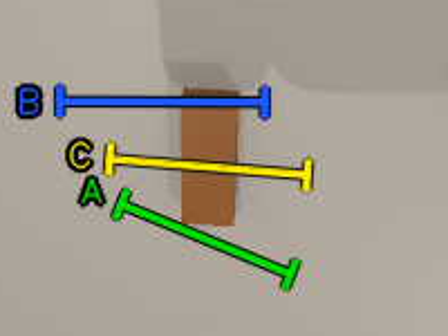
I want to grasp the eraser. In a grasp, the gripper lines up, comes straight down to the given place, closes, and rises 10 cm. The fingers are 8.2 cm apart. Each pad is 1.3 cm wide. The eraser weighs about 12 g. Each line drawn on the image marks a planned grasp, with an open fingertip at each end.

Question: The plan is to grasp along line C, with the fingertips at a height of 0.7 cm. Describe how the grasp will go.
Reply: It's held firmly, and lifts cleanly.
